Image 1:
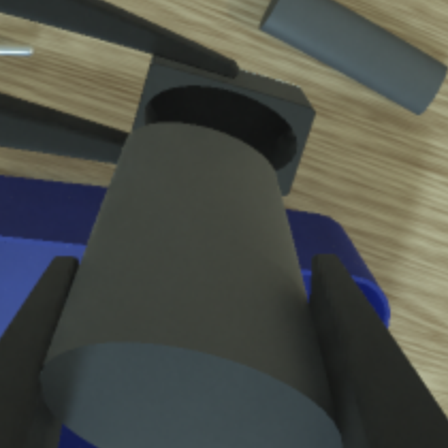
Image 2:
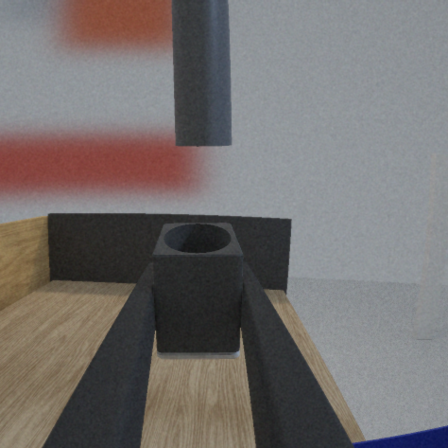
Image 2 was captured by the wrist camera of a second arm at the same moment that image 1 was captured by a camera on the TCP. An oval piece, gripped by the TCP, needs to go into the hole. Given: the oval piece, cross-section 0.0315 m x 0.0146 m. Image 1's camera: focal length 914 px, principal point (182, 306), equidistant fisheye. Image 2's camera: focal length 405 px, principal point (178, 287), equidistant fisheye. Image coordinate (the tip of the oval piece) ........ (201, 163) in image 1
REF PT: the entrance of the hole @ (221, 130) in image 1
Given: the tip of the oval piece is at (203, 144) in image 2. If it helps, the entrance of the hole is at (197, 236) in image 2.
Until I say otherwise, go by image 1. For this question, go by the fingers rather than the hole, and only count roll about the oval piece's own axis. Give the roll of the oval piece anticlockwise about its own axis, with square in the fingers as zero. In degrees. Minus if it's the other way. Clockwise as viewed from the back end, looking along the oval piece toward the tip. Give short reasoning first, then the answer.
Across its tip, its midline runs from (127, 141) to (274, 185)
Square in the fingers, that would run from (124, 163) to (278, 163)
So it's rolled about 17° clockwise
Answer: -17
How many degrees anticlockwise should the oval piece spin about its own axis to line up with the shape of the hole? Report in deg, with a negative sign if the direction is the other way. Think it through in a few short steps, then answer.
Across its tip, its midline runs from (127, 141) to (274, 185)
Matched to the hole, that would run from (127, 142) to (274, 184)
So it's rolled about 1° clockwise
Answer: +1
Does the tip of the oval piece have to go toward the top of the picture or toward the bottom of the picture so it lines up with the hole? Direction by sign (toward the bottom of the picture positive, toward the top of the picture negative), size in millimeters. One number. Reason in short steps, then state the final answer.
Tip at (201, 163), hole at (221, 130)
Gap along the axis ≈ 25.8 mm
Pushed straight in, it lands at (200, 133)
Its miss has a component of 3.2 px toward the bottom of the picture
Scale that way ≈ 4.28 px/mm
Offset = 3.2 / 4.28 = 0.7 mm
Answer: -0.7
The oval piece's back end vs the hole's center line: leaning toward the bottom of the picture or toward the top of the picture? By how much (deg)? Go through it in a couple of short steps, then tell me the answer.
Tip at (201, 163)
50 mm back along its center line: (198, 248)
If it were straight, that would be at (204, 250)
The difference has a component of 1.9 px toward the top of the picture
At about 6.33 px/mm, that's 1.9 / 6.33 = 0.3 mm
Its back end leans asin(0.3 / 50) = 0° that way
Answer: 0°
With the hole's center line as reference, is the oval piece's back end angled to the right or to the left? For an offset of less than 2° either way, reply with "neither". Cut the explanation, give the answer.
neither
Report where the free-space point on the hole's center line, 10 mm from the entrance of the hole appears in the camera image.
(222, 141)
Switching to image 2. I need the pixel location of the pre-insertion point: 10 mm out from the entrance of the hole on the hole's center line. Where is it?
(196, 201)
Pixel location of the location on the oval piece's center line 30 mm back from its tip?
(200, 34)
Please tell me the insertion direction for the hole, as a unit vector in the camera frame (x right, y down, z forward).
[0.02, 0.94, 0.35]
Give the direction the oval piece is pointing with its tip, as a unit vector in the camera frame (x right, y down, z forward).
[0.03, 0.93, 0.37]
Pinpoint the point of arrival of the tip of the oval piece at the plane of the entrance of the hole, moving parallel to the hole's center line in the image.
(204, 239)
